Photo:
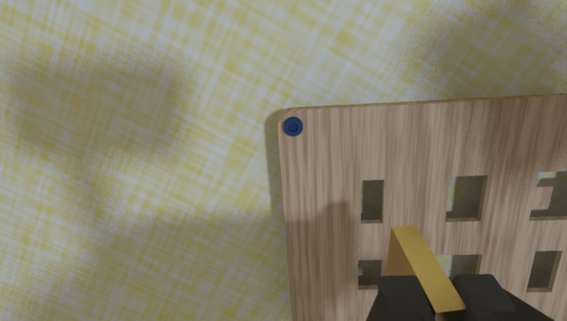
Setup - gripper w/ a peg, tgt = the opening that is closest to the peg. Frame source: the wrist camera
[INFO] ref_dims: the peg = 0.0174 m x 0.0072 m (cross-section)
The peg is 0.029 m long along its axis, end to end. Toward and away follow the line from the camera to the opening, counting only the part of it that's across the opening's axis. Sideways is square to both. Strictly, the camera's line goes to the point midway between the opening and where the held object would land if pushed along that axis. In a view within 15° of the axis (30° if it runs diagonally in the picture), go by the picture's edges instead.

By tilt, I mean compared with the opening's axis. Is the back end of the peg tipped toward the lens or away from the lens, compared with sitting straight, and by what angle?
Away from the lens, 11°
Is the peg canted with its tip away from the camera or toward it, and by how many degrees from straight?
Tip toward the camera, 11°
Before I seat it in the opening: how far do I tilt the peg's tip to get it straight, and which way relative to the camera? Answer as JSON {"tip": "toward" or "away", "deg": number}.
{"tip": "away", "deg": 11}
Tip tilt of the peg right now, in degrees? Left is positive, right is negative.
+5°
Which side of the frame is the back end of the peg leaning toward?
Right
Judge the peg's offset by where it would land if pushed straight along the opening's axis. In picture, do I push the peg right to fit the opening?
No
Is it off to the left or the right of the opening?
right
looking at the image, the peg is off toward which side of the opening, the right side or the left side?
the right side
